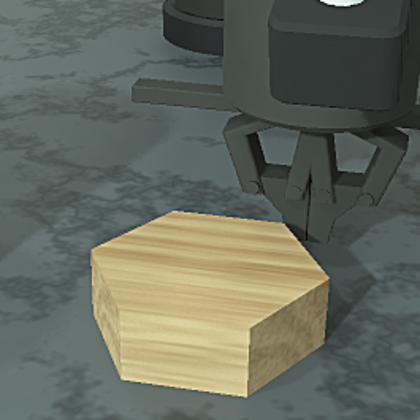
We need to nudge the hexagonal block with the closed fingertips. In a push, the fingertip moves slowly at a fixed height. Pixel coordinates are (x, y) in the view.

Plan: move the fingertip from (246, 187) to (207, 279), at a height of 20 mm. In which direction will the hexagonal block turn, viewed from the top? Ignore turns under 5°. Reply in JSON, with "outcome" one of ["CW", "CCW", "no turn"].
{"outcome": "no turn"}
